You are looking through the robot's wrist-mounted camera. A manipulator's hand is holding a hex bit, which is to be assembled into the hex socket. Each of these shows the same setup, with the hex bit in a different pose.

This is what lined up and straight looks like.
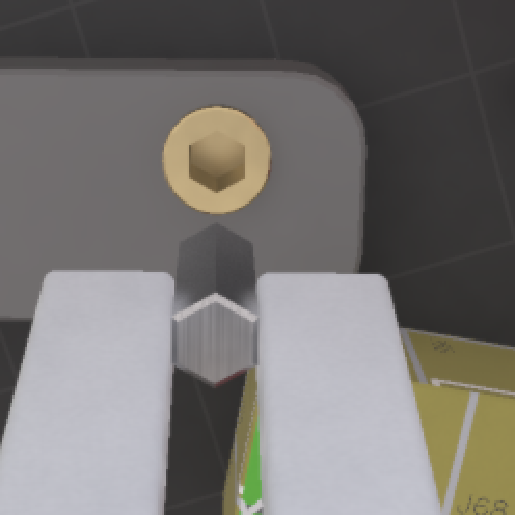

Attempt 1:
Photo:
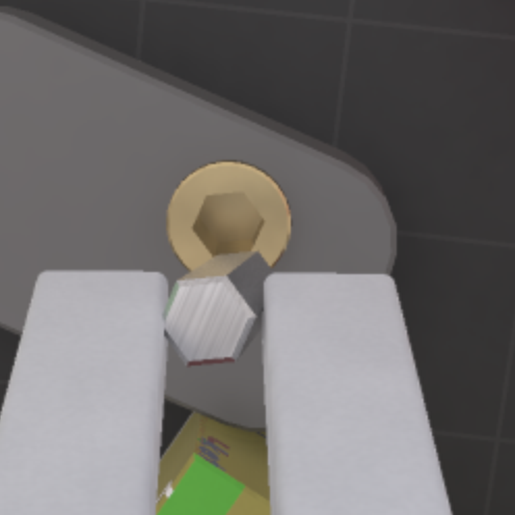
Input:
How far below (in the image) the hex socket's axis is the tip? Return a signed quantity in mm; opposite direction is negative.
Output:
2.4
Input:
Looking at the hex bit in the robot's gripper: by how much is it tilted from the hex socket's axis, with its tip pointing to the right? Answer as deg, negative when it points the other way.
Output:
5
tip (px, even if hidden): (242, 288)
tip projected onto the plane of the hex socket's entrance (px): (250, 241)
